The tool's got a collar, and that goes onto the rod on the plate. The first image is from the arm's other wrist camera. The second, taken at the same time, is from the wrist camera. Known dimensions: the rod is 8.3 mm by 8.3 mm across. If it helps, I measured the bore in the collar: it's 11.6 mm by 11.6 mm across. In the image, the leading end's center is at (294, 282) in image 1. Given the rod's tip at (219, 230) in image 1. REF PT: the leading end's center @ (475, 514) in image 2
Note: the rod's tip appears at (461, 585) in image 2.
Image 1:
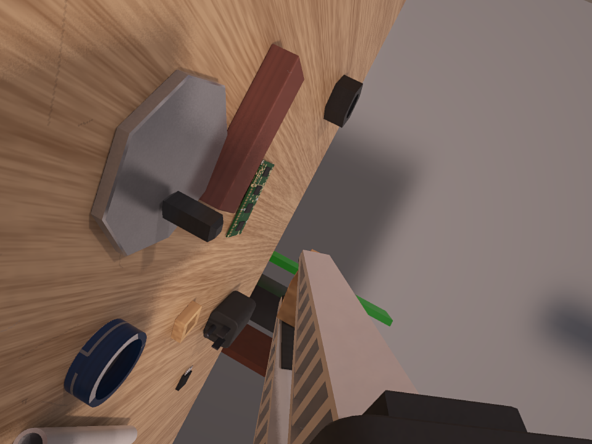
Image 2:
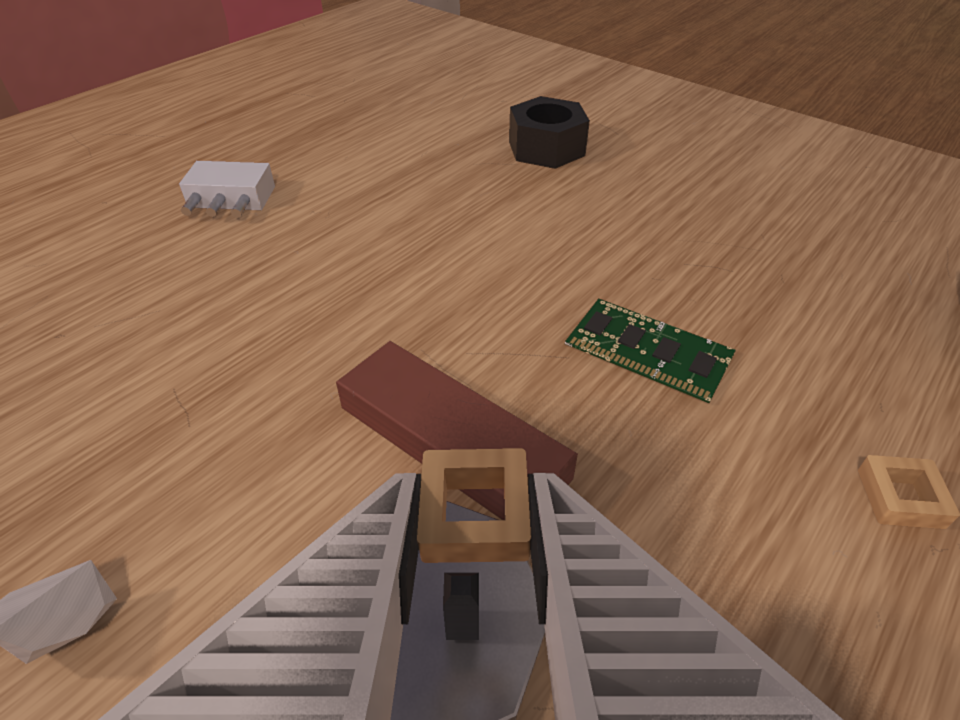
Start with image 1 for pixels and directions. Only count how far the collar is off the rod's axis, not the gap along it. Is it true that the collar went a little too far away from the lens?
Yes
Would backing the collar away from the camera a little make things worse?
Yes
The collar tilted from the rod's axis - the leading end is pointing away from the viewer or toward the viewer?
away
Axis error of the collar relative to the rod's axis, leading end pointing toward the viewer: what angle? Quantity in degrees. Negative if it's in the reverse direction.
-2
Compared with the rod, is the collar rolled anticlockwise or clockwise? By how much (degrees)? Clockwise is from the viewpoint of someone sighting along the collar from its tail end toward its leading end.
0°
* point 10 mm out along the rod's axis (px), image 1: (242, 243)
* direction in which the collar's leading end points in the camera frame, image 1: [-0.88, -0.45, 0.15]
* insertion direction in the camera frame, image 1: [-0.88, -0.46, 0.12]
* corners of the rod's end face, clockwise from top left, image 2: (451, 575), (471, 575), (470, 595), (450, 595)
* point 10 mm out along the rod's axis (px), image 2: (460, 564)
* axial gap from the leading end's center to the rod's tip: 33.4 mm
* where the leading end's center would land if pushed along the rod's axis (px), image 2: (476, 591)
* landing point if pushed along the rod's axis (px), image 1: (215, 239)
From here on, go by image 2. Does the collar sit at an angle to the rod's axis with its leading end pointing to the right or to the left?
right
